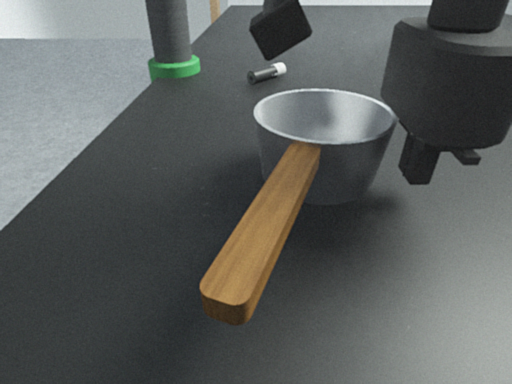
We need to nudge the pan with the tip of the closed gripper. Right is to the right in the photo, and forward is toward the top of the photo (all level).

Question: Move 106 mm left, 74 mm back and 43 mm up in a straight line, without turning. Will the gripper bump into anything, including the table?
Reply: Yes
